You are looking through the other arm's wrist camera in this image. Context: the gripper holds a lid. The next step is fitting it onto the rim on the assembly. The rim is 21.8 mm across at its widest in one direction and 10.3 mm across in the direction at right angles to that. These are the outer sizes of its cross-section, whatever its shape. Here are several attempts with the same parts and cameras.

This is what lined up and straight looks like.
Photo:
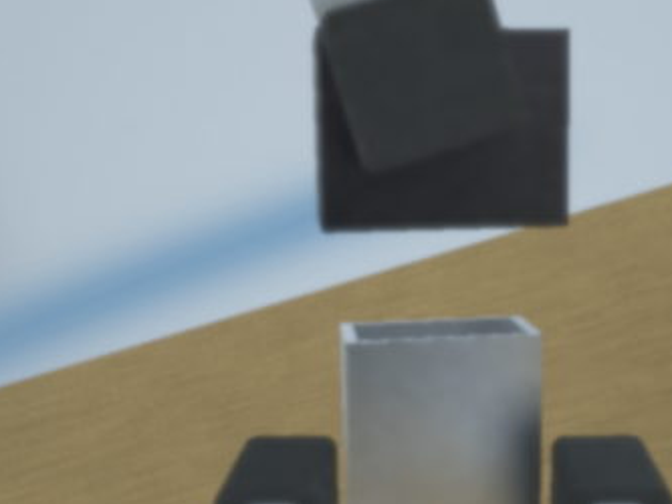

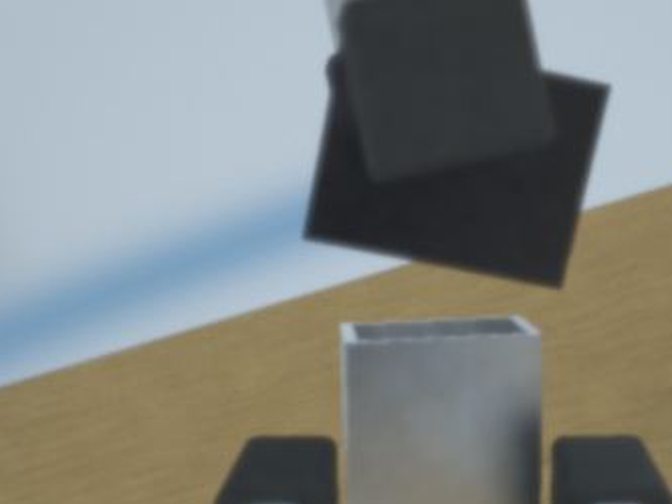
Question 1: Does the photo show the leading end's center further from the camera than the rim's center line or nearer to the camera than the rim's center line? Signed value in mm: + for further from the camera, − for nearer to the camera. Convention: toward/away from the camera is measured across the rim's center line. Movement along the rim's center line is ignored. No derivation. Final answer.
-6.2
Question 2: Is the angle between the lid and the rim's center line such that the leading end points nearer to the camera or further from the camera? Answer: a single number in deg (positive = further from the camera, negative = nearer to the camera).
+3
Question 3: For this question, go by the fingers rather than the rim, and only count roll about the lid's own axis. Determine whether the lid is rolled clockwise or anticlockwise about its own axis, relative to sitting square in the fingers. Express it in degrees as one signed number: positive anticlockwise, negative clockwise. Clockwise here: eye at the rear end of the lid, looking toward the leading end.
-3
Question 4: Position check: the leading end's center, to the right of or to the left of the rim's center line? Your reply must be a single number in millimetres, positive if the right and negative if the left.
-0.9
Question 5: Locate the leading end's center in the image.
[428, 252]
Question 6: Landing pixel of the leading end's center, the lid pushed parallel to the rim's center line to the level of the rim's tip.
[430, 340]

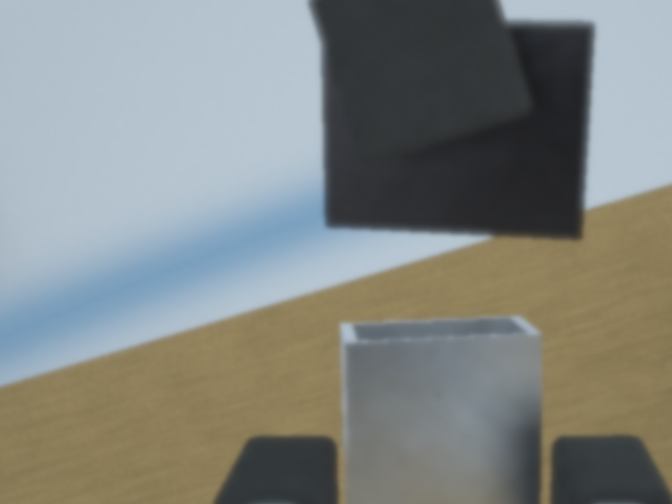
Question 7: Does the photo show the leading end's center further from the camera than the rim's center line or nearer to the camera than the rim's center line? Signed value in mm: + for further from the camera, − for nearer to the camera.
-3.6
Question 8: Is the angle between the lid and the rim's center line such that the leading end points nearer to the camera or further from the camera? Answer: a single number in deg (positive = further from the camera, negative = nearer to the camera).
+9
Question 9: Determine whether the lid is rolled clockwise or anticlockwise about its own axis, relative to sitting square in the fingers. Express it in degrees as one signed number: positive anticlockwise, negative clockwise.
-6
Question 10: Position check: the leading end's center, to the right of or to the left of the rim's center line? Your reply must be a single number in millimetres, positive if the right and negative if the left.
+2.6
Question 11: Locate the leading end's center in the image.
[460, 217]
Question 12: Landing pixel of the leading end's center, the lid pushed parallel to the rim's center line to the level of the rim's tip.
[461, 335]

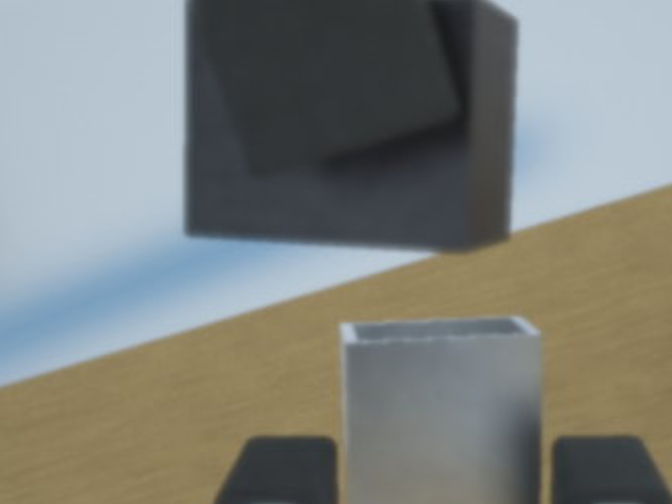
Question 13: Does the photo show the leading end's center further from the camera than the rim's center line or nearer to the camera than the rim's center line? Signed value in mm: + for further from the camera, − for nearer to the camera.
-18.5
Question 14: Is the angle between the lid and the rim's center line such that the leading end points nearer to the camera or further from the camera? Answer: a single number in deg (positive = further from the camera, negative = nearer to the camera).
-2
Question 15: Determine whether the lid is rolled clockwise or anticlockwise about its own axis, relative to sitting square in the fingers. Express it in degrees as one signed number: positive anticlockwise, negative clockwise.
-27
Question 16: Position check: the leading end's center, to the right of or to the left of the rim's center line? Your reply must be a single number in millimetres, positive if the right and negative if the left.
-8.6
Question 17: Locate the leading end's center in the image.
[353, 239]
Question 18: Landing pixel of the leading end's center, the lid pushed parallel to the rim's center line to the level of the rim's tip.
[356, 371]

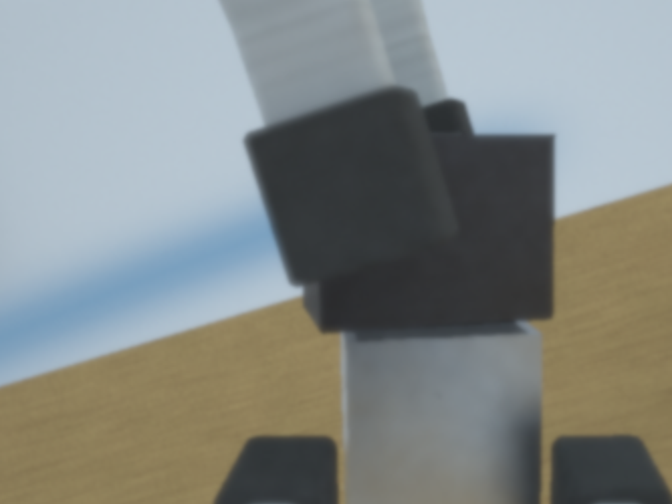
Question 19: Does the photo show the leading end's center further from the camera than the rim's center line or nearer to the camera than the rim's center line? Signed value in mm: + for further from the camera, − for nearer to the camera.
+2.2
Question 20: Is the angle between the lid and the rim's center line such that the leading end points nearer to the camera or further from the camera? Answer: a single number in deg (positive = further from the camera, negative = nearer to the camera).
0
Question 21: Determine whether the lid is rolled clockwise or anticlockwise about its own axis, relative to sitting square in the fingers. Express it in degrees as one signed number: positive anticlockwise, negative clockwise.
+25
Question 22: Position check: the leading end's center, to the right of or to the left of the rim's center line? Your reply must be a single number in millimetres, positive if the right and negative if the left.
-1.6
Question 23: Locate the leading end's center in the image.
[424, 314]
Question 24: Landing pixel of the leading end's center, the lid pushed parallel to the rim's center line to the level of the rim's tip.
[424, 325]

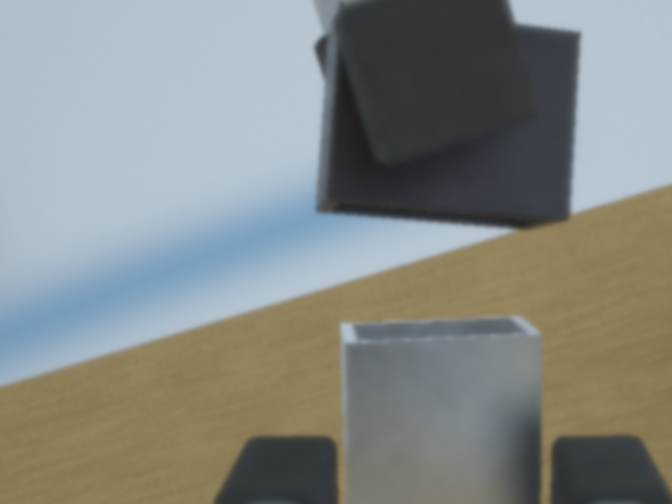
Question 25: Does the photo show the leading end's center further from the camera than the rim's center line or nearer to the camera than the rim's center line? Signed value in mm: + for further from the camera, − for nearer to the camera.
+0.1
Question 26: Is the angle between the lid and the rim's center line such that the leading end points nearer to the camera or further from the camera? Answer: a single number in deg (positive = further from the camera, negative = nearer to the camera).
-11
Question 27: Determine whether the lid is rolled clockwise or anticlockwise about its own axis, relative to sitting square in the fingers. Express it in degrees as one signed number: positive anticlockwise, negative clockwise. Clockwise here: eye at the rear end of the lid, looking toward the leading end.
-1
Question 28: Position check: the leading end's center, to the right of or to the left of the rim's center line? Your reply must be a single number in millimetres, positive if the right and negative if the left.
0.0
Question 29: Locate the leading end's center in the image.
[436, 216]
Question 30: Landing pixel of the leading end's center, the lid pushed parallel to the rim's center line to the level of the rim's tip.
[438, 328]

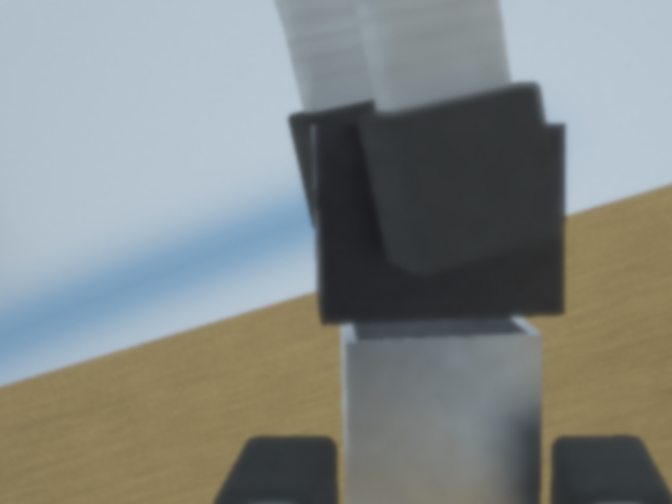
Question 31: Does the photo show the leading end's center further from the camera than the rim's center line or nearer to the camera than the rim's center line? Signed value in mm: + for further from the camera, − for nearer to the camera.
0.0
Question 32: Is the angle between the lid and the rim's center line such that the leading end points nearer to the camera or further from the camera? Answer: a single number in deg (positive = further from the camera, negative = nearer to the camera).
0
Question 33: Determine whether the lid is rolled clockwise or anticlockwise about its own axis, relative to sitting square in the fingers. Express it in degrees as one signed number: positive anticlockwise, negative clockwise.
-14
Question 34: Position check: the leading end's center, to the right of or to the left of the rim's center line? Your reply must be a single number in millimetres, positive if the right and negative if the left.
-0.4
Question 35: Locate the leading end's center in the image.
[434, 308]
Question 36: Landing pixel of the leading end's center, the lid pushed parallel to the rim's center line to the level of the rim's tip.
[434, 328]

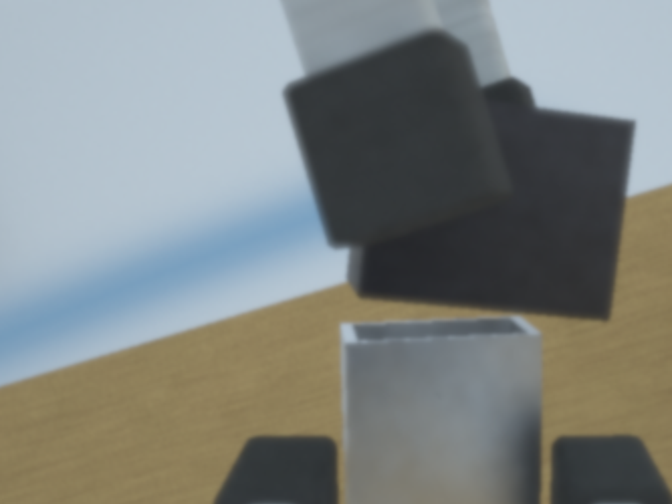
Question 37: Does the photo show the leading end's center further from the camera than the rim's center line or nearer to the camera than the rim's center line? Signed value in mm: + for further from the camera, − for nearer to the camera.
-5.0
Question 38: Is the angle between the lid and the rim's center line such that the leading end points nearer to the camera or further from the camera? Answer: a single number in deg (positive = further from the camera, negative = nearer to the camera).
-4
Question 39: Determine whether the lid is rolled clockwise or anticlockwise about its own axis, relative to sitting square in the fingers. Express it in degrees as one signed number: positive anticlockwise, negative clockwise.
+26
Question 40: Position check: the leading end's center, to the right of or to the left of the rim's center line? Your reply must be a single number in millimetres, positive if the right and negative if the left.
+3.8
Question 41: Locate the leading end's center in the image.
[471, 300]
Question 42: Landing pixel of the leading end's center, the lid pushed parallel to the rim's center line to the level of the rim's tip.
[471, 338]
